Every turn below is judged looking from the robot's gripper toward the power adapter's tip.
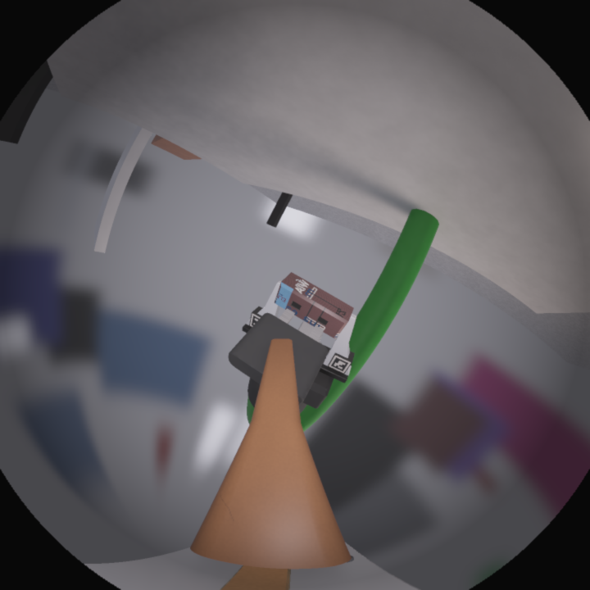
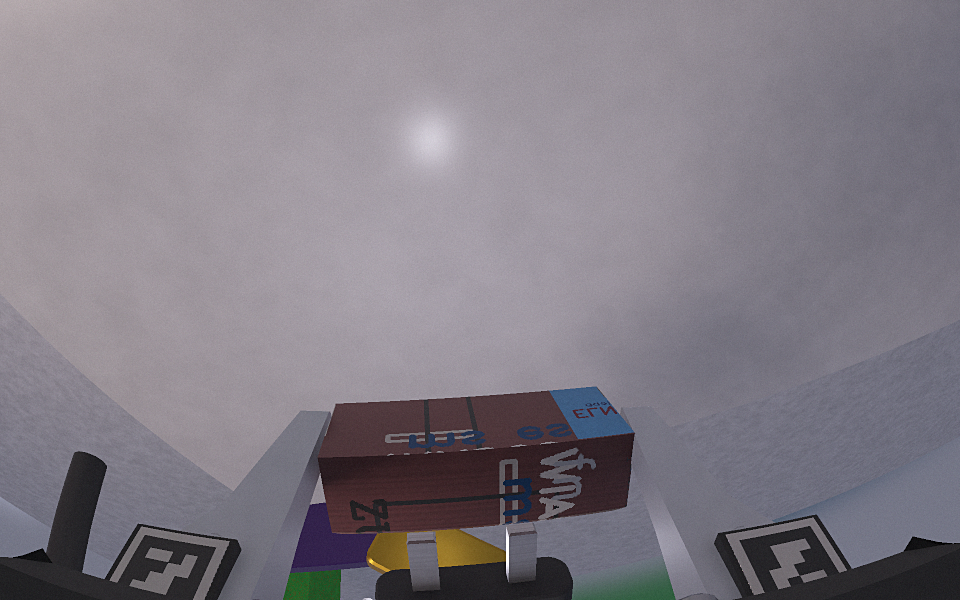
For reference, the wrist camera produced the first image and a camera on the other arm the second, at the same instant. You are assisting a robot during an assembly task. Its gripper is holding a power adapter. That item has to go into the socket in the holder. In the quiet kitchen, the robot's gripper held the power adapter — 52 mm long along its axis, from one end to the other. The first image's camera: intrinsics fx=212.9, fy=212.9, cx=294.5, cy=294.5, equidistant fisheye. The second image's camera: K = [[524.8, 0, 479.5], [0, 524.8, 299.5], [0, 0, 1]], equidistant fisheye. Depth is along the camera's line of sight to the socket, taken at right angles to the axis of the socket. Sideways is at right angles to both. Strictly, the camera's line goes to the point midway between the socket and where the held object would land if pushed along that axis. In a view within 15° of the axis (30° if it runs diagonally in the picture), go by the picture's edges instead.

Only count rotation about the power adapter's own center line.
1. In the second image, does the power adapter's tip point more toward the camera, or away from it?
toward

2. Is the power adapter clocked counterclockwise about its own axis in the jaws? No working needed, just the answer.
no
